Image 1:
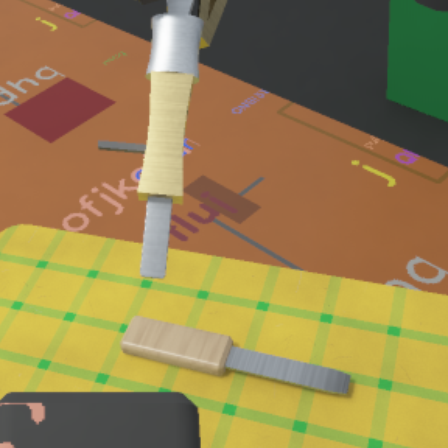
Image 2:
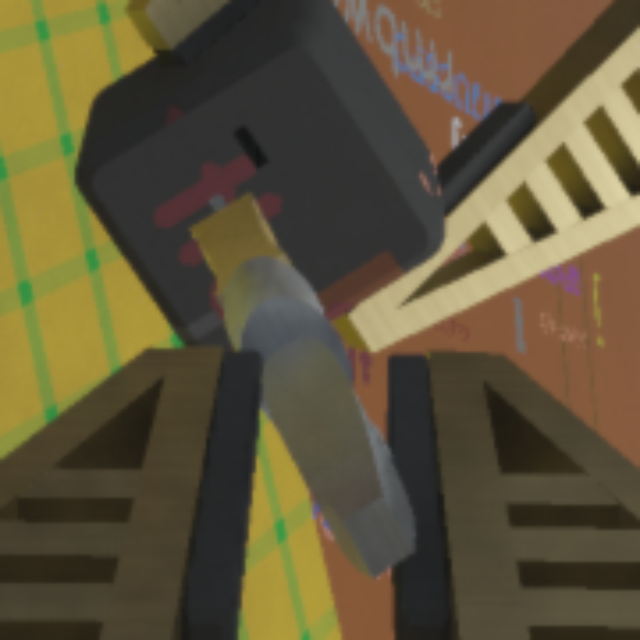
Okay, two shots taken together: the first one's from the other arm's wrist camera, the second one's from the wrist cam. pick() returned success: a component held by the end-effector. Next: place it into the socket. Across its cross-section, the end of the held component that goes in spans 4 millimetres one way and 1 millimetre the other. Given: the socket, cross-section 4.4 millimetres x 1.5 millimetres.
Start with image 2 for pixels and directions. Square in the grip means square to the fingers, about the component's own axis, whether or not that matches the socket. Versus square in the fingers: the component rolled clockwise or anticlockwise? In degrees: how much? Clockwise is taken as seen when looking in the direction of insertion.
30 deg anticlockwise
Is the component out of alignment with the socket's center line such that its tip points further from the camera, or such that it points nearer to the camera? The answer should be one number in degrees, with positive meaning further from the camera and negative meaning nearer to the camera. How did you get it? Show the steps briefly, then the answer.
Tip at (225, 216)
50 mm back along its center line: (310, 395)
If it were straight, that would be at (201, 597)
The difference has a component of 186.8 px nearer to the camera
At about 16.2 px/mm, that's 186.8 / 16.2 = 11.5 mm
Its rear end leans asin(11.5 / 50) = 13° that way, so its tip points further from the camera
=> +13
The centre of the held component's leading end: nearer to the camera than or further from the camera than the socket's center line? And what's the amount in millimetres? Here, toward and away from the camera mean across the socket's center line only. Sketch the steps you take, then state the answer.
Image 2: tip at (225, 216), socket at (250, 147)
Image 1: tip at (152, 277), socket at (136, 409)
Let g be the gap along the axis, d the offset away from image 2's camera, and s the offset to the right in image 2
s ≈ -1.9 mm
In image 2 it looks 5.6 mm out along the axis: 0.39 g + 0.92 d + 0.01 s = 5.6
In image 1 it looks 19.3 mm out along the axis: 0.97 g - 0.12 d + 0.2 s = 19.3
Solving: g = 20.0 mm, d = -2.4 mm
=> 2.4 mm nearer
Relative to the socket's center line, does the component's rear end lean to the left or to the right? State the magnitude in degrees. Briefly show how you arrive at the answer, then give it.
Tip at (225, 216)
50 mm back along its center line: (310, 395)
If it were straight, that would be at (201, 597)
The difference has a component of 99.4 px to the right
At about 17.11 px/mm, that's 99.4 / 17.11 = 5.8 mm
Its rear end leans asin(5.8 / 50) = 7° that way, so its tip points to the left
=> 7 deg right
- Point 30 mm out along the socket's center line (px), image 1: (131, 217)
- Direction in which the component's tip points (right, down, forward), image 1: [-0.12, 0.94, -0.33]
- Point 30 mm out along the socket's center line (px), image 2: (245, 302)
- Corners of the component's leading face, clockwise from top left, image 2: (210, 201), (220, 195), (239, 231), (230, 237)
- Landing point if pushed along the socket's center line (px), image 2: (231, 122)
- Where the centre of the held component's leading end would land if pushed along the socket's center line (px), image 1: (157, 409)
